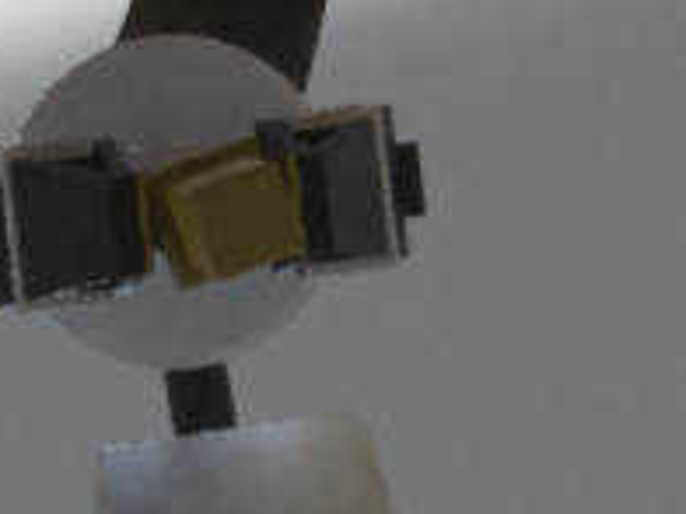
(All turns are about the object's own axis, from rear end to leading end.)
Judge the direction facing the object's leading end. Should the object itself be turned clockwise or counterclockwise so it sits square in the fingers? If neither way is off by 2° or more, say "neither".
clockwise
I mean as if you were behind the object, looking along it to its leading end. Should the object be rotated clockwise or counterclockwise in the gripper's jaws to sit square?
counterclockwise
